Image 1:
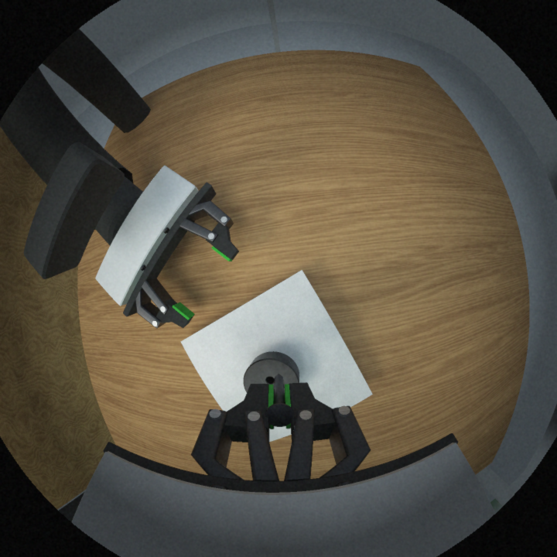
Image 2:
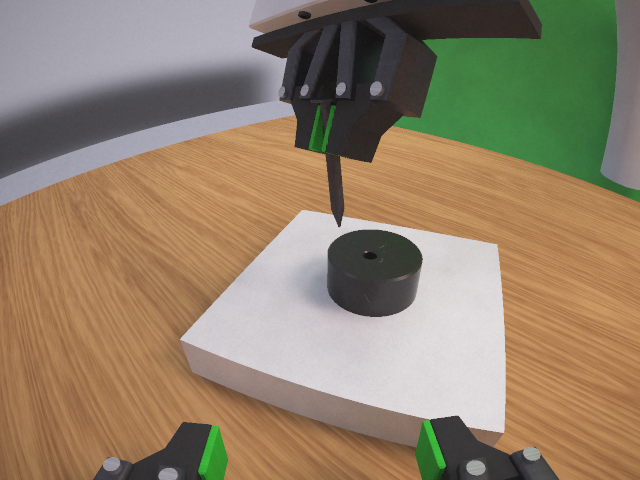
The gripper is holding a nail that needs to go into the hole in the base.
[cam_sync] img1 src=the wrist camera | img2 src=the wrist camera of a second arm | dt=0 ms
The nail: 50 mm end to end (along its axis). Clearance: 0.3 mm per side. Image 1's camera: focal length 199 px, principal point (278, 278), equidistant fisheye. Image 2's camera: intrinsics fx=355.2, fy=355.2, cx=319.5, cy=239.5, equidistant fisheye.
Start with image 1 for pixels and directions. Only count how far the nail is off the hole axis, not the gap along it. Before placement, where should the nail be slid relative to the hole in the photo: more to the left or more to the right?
It should be slid more to the left.

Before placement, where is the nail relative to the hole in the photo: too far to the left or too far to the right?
It's too far to the right.

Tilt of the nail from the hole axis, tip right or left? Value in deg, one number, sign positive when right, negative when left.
-5

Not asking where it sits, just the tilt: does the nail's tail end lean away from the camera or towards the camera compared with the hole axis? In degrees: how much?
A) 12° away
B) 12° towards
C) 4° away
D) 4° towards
D

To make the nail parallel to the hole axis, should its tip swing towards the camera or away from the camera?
towards

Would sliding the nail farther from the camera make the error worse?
No
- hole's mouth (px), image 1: (270, 380)
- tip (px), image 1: (278, 374)
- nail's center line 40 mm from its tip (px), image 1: (279, 404)
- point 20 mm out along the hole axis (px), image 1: (265, 393)
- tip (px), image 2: (339, 227)
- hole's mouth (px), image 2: (370, 255)
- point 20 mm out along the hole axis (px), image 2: (373, 211)
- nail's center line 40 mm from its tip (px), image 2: (329, 124)
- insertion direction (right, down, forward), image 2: [0.01, 0.86, 0.51]
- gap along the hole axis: 1.36 cm
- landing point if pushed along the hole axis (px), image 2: (338, 256)
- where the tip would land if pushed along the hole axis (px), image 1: (280, 366)

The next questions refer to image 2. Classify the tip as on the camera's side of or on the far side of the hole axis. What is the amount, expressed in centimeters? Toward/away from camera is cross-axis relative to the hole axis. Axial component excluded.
camera's side, 0.23 cm

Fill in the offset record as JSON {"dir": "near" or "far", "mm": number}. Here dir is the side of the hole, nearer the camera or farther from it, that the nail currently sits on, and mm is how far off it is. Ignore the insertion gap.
{"dir": "near", "mm": 2.3}
